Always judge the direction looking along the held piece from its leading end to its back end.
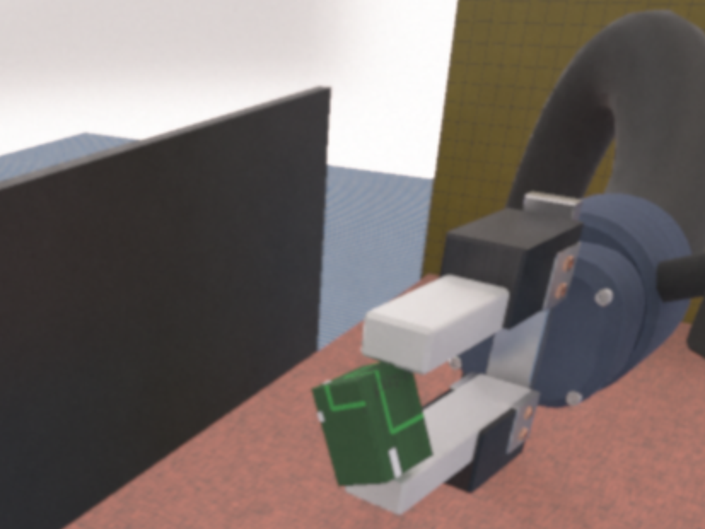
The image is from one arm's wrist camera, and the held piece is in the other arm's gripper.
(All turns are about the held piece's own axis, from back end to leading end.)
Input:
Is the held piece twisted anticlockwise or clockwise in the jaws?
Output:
Anticlockwise

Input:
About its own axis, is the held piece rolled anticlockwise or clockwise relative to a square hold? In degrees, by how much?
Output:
Anticlockwise, 26 degrees
